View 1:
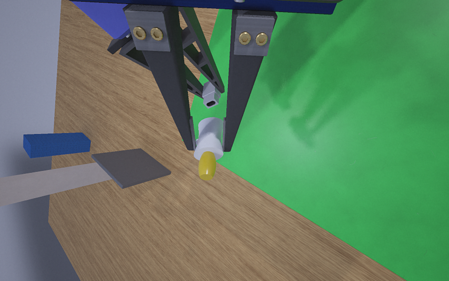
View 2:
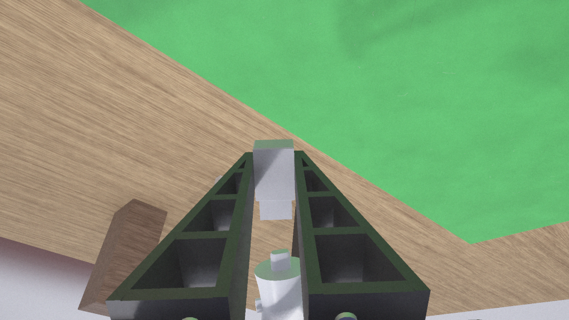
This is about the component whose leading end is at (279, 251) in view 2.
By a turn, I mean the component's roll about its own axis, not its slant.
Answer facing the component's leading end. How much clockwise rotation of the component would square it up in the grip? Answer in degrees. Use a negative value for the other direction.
-22.3
